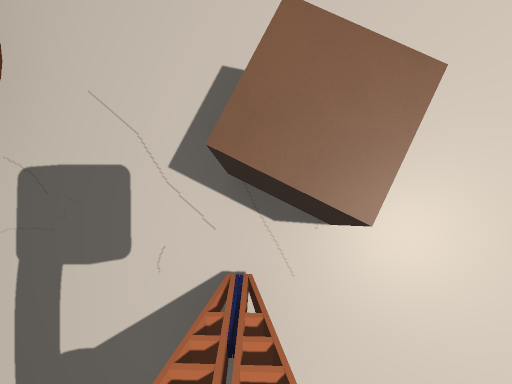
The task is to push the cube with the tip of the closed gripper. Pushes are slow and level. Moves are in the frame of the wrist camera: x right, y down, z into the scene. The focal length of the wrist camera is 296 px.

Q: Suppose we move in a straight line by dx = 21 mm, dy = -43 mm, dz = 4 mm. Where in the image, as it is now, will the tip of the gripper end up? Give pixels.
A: [289, 177]

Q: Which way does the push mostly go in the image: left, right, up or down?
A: up

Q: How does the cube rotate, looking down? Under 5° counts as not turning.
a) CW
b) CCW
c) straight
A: c
